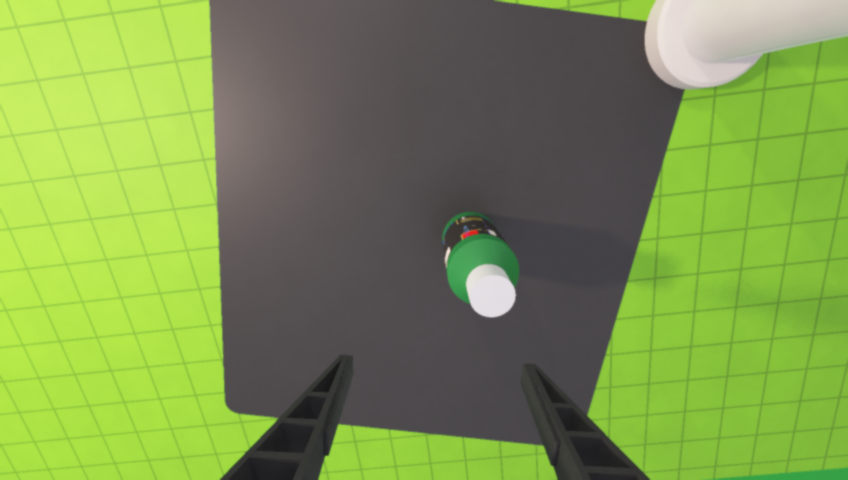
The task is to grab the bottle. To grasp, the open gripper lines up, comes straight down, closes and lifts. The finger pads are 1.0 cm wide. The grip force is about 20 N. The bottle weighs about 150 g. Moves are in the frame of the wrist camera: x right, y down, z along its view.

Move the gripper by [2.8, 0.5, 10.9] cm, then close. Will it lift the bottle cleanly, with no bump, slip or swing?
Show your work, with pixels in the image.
Open fingertips: [423, 319] and [521, 324]
Their height above the table: 10.3 cm
Way in: clear.
Between the pads: nothing. They close 1.1 cm to the side of it.
Answer: No

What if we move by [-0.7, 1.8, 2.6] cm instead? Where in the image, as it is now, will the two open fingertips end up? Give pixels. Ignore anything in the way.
[348, 383] and [491, 390]

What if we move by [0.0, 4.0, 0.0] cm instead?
[353, 464] and [521, 471]
